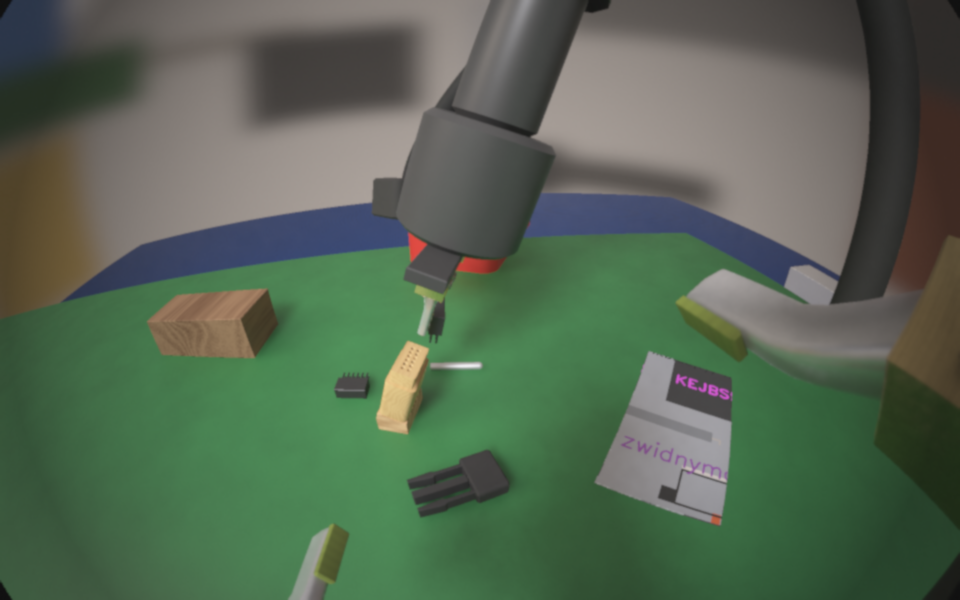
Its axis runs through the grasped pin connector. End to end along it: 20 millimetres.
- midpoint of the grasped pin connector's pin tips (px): x=433, y=333
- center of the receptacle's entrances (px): x=411, y=359
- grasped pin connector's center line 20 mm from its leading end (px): x=438, y=306
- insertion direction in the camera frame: [-0.31, 0.82, 0.49]
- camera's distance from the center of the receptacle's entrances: 19.0 cm
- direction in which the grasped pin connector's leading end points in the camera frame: [-0.22, 0.82, 0.53]

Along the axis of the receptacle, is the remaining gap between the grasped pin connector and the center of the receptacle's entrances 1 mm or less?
yes
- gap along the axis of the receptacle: 0.6 mm

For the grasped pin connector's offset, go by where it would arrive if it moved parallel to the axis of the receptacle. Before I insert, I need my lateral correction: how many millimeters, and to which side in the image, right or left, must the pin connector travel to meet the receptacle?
8.0 mm, left

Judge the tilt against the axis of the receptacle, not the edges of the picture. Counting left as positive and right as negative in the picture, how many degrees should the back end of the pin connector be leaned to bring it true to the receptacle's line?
-5°

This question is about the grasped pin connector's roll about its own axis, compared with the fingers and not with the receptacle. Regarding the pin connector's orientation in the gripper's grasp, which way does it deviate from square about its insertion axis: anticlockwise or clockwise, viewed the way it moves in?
Anticlockwise

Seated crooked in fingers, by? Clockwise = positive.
-15°

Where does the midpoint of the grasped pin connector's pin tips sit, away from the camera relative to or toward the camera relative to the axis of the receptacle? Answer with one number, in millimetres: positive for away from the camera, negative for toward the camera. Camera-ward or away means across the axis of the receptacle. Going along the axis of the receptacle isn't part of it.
27.6

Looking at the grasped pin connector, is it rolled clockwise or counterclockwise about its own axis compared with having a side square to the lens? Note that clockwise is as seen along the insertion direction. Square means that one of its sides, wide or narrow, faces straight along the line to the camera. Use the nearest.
counterclockwise

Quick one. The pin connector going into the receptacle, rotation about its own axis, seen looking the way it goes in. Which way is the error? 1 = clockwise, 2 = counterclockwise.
2

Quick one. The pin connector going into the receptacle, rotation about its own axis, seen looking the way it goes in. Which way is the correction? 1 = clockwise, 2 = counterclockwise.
1
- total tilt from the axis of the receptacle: 6°
